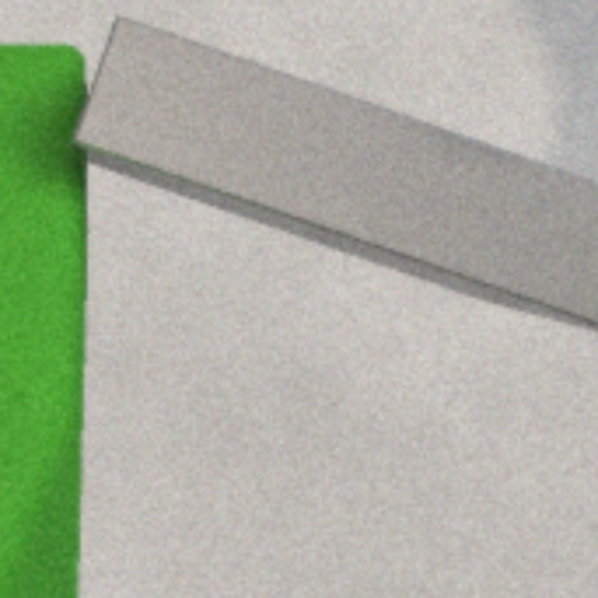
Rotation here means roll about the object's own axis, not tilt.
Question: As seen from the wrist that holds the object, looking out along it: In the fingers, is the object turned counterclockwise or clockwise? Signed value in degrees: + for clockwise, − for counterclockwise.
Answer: 19
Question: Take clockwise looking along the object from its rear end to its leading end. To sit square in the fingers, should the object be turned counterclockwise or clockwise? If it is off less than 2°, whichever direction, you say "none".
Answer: Counterclockwise
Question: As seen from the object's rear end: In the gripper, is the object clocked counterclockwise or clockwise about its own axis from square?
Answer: Clockwise
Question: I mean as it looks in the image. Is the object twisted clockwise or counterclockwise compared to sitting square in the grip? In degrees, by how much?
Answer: Clockwise, 19°
